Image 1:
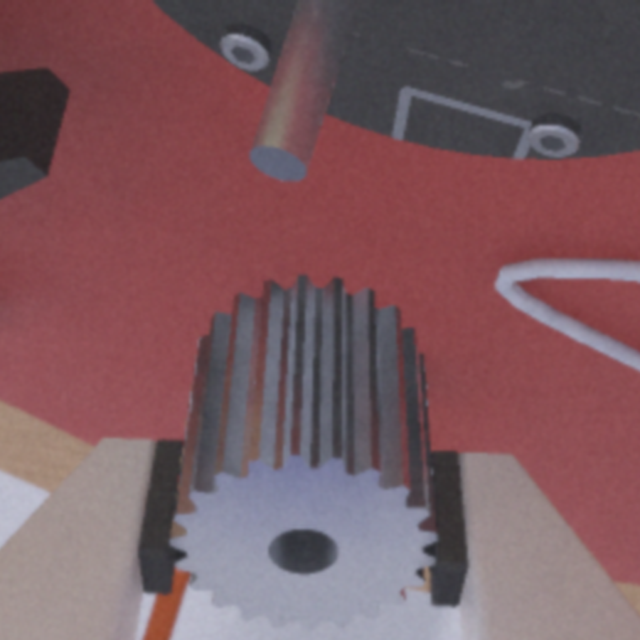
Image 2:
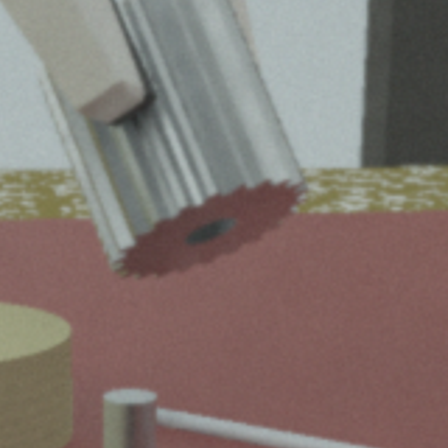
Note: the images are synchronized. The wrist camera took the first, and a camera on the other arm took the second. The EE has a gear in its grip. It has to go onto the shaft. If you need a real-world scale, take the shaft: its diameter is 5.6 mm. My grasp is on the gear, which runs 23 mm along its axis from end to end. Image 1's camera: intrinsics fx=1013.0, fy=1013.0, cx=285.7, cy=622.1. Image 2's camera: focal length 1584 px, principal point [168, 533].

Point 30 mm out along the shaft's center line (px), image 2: [129, 105]

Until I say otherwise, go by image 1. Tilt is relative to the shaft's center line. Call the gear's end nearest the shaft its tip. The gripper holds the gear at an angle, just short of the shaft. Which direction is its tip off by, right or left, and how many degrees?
Left, 8 degrees
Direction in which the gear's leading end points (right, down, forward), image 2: [0.36, 0.92, -0.13]
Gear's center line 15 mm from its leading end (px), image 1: [305, 485]

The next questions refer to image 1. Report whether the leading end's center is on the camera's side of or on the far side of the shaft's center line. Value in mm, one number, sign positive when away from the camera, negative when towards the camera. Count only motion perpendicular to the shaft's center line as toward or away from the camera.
+4.1
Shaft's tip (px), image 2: [130, 396]
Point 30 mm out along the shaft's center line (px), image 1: [183, 467]

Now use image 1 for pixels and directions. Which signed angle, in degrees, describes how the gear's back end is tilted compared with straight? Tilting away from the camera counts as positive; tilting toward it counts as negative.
-34°

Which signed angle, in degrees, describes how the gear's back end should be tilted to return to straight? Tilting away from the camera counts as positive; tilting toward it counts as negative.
+34°
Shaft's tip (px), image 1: [278, 164]
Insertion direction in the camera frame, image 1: [0.29, -0.96, 0.07]
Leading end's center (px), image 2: [210, 231]
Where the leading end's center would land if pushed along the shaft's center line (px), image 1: [358, 214]
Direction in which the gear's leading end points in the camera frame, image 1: [0.03, -0.80, 0.59]
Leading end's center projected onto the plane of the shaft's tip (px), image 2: [208, 385]
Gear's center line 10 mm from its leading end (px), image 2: [176, 146]
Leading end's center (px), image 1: [309, 374]

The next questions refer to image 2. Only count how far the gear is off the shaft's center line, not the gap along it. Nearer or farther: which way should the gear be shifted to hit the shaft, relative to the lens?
Nearer
